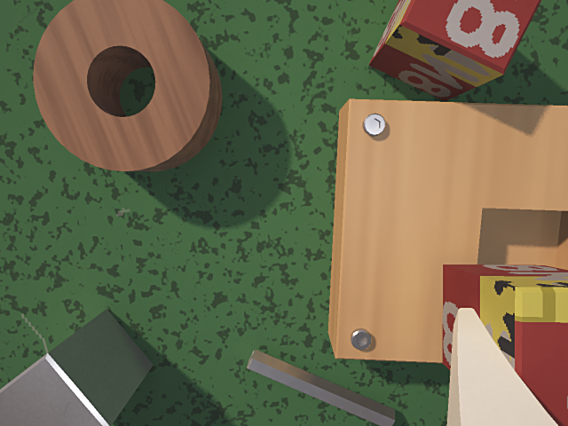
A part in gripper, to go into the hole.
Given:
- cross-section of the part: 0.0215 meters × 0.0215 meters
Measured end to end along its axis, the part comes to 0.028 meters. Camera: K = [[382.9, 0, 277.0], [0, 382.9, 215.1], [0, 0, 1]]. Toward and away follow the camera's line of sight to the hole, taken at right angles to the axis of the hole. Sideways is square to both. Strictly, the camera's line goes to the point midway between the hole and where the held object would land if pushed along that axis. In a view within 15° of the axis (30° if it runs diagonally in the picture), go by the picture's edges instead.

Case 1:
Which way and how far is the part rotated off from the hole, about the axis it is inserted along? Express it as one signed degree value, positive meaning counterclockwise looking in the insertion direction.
+2°

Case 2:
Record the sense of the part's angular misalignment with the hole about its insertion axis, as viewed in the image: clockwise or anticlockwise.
anticlockwise

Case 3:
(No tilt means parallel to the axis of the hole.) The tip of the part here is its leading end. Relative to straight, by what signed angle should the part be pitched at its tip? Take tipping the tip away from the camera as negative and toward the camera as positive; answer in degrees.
+3°

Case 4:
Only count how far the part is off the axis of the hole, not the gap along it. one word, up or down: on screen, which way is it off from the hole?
down

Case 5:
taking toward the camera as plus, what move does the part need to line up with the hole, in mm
-5 mm

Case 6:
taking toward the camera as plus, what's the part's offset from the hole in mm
+5 mm

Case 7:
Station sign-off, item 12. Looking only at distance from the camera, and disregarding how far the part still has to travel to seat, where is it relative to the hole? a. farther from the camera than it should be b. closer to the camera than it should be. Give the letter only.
b

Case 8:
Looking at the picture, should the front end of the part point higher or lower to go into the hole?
higher

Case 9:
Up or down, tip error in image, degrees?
Down 5°
